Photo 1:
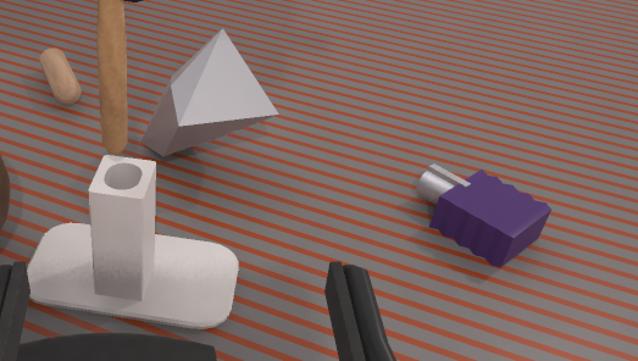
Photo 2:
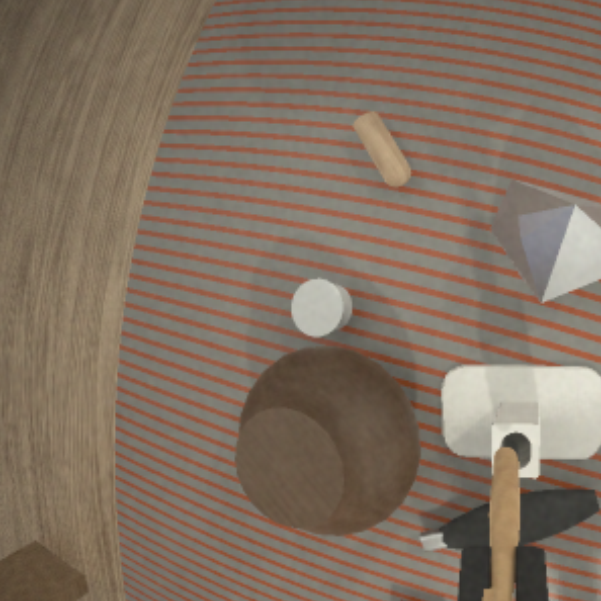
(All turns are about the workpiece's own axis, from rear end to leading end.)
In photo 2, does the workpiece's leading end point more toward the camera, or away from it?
Away
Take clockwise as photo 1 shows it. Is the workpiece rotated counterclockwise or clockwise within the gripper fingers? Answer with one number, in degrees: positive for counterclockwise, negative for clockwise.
+14.2
